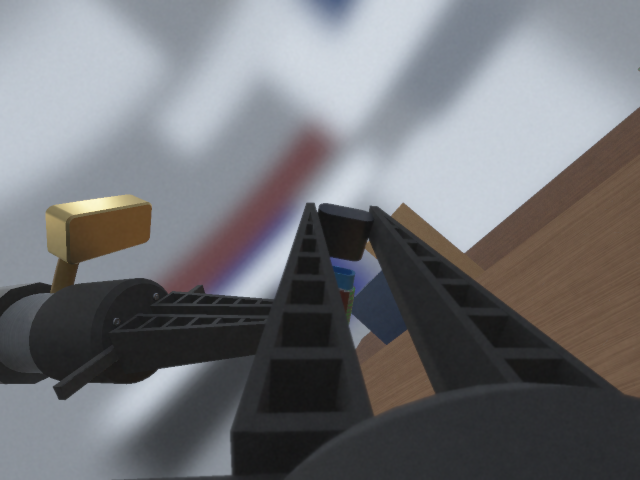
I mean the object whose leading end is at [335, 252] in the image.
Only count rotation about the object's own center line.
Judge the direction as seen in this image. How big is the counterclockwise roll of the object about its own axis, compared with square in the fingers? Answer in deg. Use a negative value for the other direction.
-5
